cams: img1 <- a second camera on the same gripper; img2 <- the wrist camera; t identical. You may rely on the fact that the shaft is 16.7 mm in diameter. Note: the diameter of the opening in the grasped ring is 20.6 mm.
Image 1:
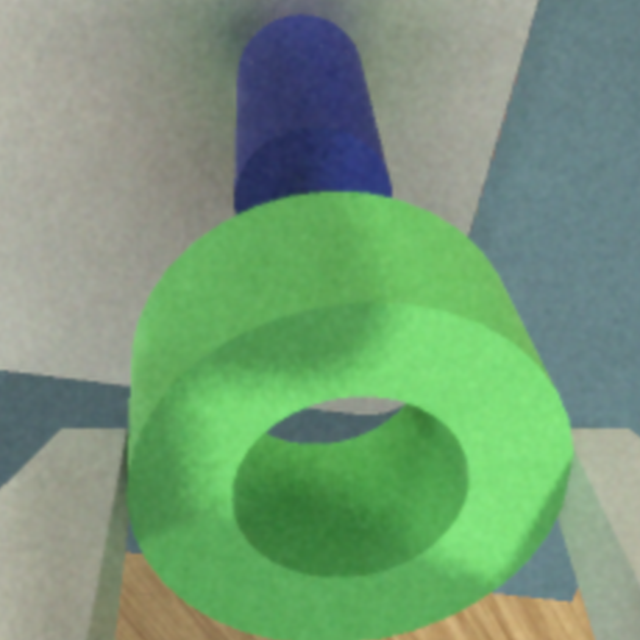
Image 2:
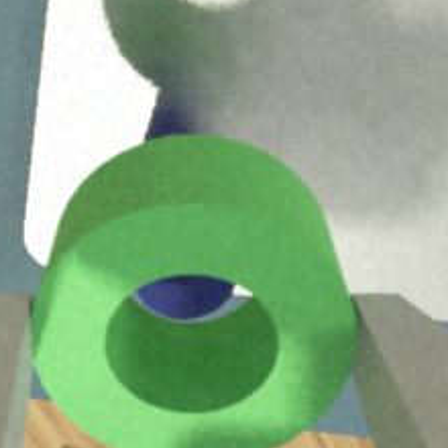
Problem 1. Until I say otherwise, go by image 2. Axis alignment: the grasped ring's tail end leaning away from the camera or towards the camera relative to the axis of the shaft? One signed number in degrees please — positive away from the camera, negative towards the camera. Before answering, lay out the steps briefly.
If it were straight, the grasped ring would be seen about 32° from end-on
It's seen about 32° from end-on
Its tail end leans 32 - 32 = 0°
Answer: 0
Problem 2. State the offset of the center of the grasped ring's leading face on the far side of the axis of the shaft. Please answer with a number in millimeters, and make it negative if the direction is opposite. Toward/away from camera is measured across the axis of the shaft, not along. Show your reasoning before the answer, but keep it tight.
Image 2: leading end at (190, 262), shaft at (185, 277)
Image 1: leading end at (323, 364), shaft at (313, 202)
Let g be the gap along the axis, d the offset away from image 2's camera, and s the offset to the right in image 2
s ≈ 0.9 mm
In image 2 it looks -2.1 mm out along the axis: 0.55 g + 0.84 d - 0.01 s = -2.1
In image 1 it looks 16.2 mm out along the axis: 0.44 g - 0.9 d + 0.02 s = 16.2
Solving: g = 13.5 mm, d = -11.4 mm
Answer: -11.4
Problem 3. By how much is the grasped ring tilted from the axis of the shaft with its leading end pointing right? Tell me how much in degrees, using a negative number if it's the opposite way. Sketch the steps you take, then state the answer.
Leading end at (190, 262)
10 mm back along its center line: (190, 302)
If it were straight, that would be at (195, 303)
The difference has a component of 5.2 px left
At about 7.8 px/mm, that's 5.2 / 7.8 = 0.7 mm
Its tail end leans asin(0.7 / 10) = 4° that way, so its leading end points right
Answer: 4
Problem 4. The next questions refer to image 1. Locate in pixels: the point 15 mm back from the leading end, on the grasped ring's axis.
(344, 459)
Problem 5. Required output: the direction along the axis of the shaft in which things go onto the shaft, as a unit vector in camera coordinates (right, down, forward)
[0.00, -0.56, 0.83]
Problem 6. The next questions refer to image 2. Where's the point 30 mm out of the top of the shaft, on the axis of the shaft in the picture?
(201, 404)
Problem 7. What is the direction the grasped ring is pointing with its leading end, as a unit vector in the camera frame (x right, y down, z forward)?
[0.07, -0.50, 0.86]
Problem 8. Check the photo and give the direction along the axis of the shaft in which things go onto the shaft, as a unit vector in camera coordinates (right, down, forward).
[0.00, -0.51, 0.86]
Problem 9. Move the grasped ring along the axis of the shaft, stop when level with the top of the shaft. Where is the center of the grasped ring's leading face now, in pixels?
(183, 215)
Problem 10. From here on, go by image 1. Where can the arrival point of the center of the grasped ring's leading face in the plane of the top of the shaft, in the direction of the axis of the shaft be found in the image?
(316, 295)
